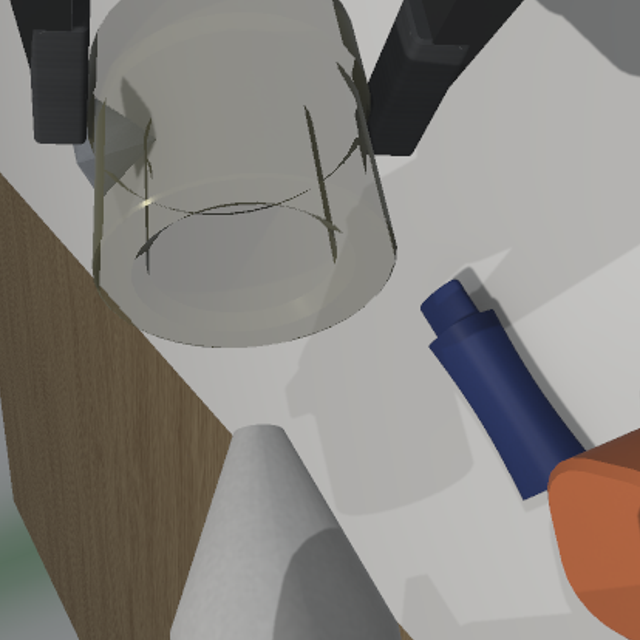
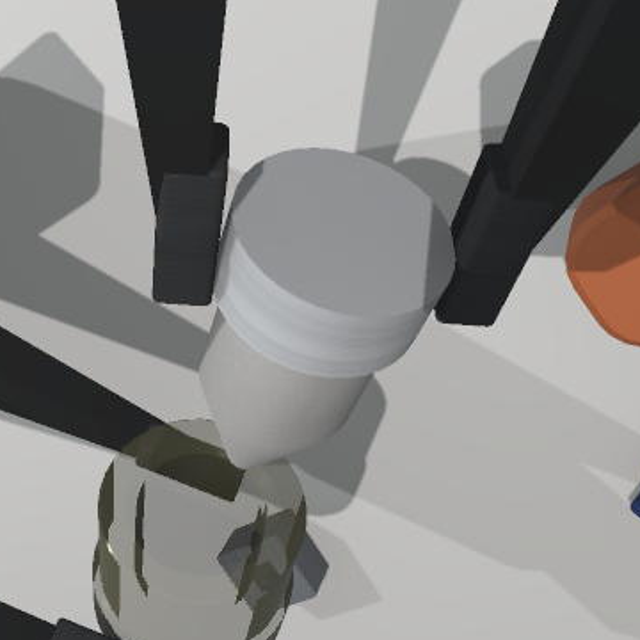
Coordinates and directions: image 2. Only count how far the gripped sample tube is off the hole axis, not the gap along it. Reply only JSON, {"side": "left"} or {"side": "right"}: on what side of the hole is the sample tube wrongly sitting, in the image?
{"side": "right"}
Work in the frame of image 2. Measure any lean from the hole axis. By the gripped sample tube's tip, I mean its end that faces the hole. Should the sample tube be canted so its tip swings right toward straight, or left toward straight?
Right
